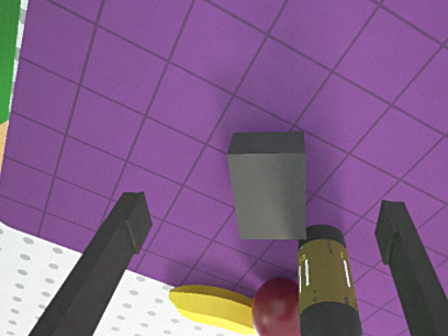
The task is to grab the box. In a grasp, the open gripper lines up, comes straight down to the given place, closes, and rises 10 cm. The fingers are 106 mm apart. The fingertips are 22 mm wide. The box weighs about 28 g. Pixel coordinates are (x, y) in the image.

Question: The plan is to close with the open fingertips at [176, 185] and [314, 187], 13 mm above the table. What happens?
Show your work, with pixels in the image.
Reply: Way in: clear.
The fingers overlap it by 14 mm from their tips.
Width at the pads: 51 mm
Once gripped, the pads press on it head-on.
Weight: about 28 g
Center of mass: [270, 187], 0 mm horizontally from the middle of where it's gripped
The pads can hold that.
Answer: It's held firmly, and lifts cleanly.
